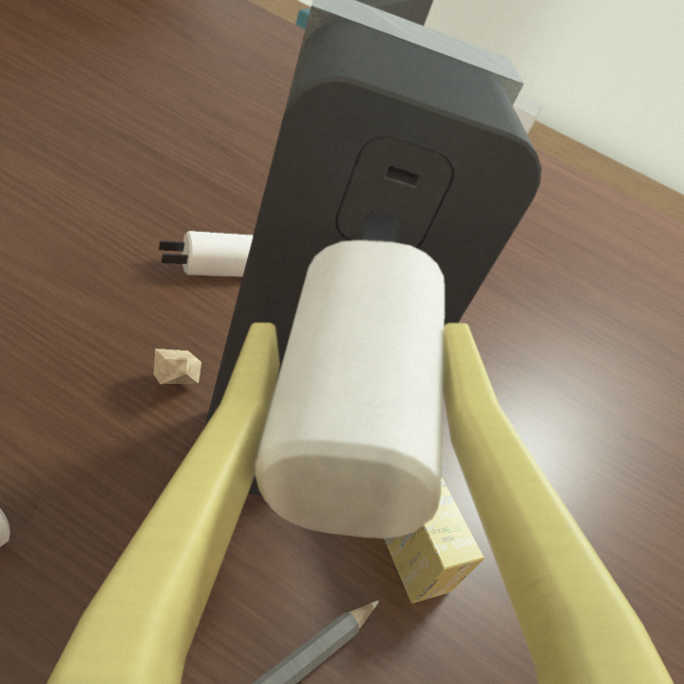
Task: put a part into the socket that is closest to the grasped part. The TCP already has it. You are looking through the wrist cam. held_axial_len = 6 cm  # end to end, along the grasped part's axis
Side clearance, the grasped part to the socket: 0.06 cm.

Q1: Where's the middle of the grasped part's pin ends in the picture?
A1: (381, 241)

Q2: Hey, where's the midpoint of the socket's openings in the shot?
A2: (392, 200)

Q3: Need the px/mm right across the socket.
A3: 4.2

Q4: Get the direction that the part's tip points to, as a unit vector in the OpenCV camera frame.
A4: [0.13, -0.72, 0.69]

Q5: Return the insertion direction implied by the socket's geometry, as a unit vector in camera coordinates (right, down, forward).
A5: [0.03, -0.67, 0.74]

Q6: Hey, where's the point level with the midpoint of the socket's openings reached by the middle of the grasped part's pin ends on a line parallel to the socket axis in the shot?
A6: (379, 192)

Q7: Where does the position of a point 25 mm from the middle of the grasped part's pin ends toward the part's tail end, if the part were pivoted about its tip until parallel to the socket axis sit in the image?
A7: (385, 318)

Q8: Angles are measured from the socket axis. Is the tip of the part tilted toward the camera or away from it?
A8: toward

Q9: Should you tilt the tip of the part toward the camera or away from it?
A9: away

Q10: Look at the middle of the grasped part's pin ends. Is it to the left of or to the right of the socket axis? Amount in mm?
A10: 2.9 mm left

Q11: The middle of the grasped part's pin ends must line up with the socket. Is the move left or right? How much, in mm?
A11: 2.9 mm right

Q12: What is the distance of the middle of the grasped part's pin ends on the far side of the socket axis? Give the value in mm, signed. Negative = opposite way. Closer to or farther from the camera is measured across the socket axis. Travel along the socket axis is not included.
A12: -2.3

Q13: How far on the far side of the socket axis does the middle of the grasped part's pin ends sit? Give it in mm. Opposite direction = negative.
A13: -2.3

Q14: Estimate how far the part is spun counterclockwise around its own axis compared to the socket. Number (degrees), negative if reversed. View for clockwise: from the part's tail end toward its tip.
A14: 18.9

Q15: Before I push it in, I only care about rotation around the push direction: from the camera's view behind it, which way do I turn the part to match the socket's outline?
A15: Clockwise

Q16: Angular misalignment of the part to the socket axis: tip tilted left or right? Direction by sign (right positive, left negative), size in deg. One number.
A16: 6.3

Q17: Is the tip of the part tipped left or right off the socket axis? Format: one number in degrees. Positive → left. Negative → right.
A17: -6.3
